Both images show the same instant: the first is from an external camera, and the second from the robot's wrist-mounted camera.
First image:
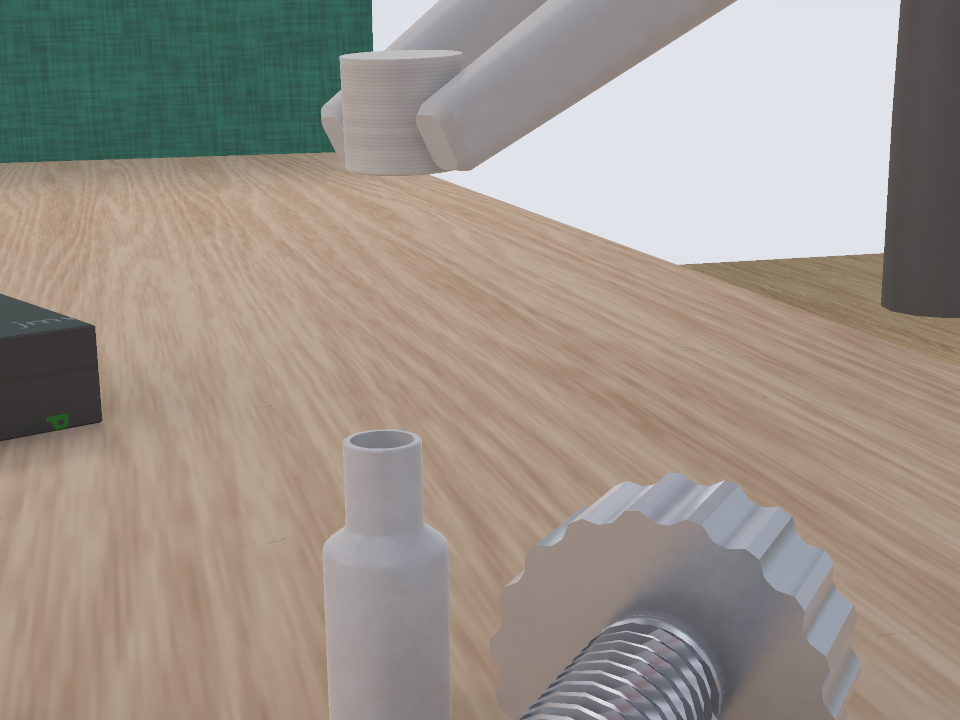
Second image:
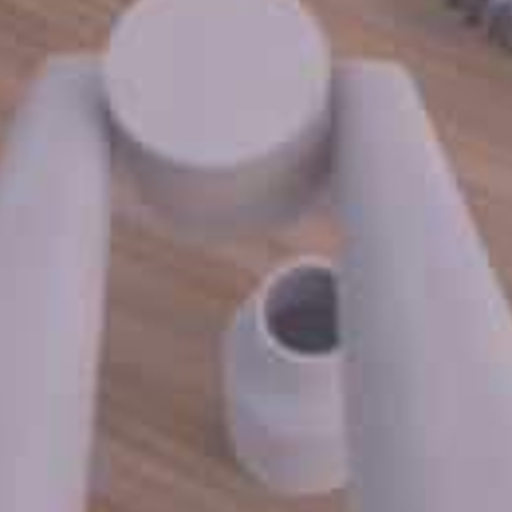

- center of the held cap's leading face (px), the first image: (405, 166)
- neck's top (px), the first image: (382, 439)
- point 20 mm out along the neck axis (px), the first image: (378, 312)
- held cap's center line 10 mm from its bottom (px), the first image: (402, 96)
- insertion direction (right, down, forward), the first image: [0.01, 0.98, 0.22]
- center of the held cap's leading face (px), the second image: (228, 154)
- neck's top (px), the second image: (310, 309)
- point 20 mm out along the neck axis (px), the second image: (315, 246)
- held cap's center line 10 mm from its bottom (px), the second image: (220, 99)
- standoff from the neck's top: 42.5 mm
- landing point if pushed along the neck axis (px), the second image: (236, 307)
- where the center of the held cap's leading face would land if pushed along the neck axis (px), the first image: (413, 450)

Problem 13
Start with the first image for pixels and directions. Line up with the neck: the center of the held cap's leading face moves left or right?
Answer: left

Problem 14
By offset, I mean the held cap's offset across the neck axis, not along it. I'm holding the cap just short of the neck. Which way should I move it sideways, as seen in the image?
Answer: Left.

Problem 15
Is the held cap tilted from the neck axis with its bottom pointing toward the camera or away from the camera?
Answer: away

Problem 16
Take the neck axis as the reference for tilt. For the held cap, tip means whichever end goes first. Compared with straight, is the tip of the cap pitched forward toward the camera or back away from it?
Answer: The tip is pitched back away from the camera.

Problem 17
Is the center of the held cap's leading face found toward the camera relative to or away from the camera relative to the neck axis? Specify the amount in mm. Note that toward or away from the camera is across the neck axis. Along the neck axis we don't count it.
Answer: toward, 6.4 mm

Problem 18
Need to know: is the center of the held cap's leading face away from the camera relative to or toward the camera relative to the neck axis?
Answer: toward

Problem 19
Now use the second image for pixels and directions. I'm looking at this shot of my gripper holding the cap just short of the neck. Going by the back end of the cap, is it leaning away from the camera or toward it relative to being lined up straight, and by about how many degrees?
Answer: Away from the camera, 3.2°

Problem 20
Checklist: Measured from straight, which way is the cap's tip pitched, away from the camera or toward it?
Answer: The tip is pitched 3.2° toward the camera.

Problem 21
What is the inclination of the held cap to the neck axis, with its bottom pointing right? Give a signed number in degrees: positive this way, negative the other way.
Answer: 2.5

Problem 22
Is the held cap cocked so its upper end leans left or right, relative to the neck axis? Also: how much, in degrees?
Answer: left, 2.5°
